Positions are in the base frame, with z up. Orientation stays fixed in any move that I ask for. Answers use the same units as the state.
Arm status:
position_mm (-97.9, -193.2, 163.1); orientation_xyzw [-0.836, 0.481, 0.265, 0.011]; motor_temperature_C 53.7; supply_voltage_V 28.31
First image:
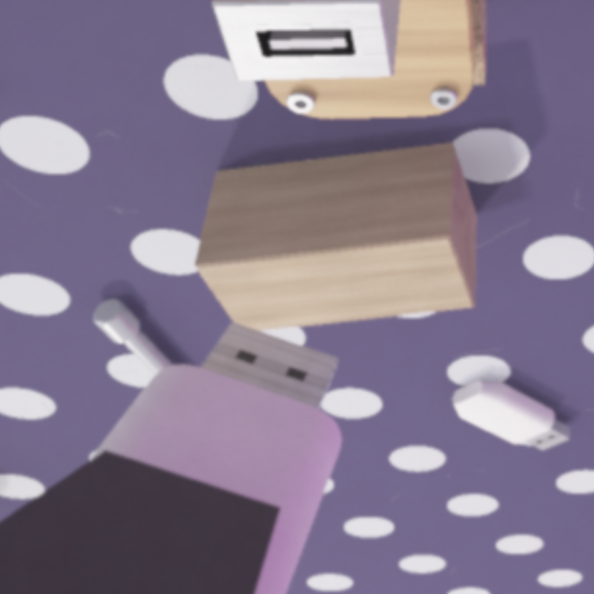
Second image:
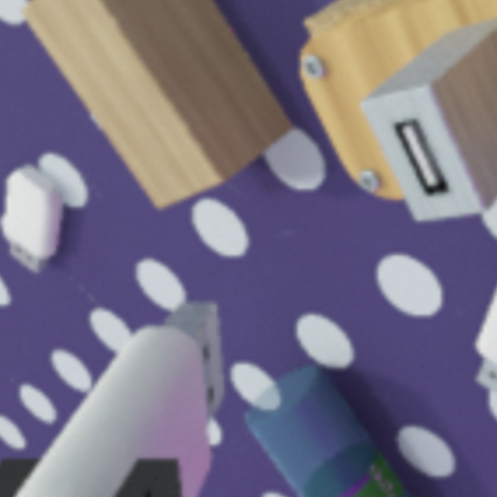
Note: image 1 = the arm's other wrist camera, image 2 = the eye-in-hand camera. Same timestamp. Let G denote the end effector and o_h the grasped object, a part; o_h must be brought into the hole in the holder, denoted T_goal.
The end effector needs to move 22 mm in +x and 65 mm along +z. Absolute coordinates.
(-75.9, -193.2, 228.1)
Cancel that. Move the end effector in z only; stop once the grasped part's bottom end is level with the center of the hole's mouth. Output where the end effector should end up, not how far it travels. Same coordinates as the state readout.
(-97.9, -193.2, 120.8)
